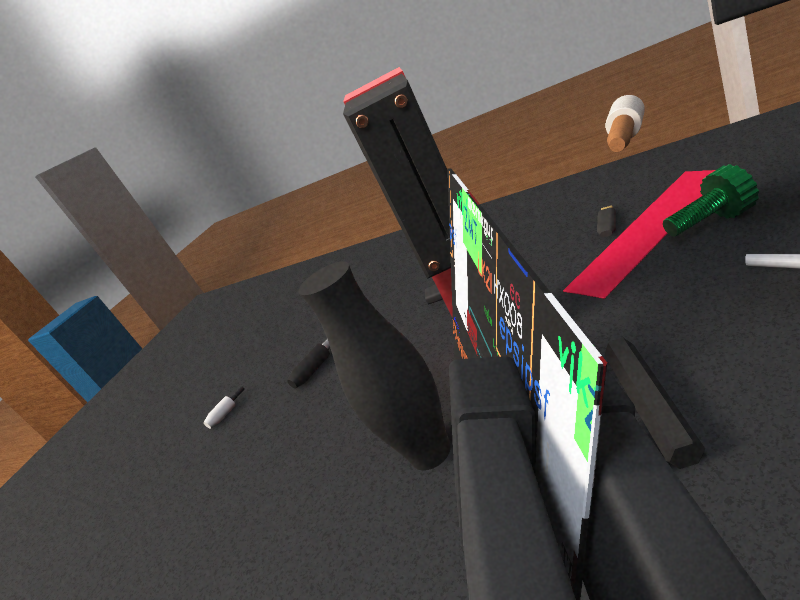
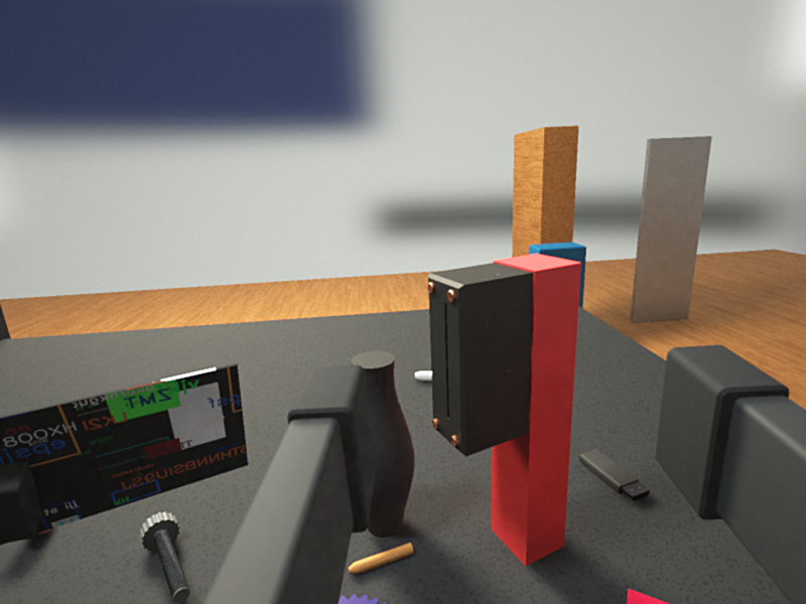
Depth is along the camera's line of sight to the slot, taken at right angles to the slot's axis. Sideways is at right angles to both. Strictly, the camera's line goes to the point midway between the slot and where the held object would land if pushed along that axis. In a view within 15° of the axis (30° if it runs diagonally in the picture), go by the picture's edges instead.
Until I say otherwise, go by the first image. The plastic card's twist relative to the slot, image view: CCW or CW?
CW
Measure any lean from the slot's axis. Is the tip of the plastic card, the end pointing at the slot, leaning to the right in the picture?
No
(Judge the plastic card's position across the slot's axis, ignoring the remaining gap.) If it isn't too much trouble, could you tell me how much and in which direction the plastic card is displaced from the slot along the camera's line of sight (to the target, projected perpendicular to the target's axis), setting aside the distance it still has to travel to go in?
1.3 mm away from the camera
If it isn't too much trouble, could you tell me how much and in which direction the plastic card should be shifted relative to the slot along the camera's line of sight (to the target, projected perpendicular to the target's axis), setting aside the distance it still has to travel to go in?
1.3 mm toward the camera
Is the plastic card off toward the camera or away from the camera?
away from the camera
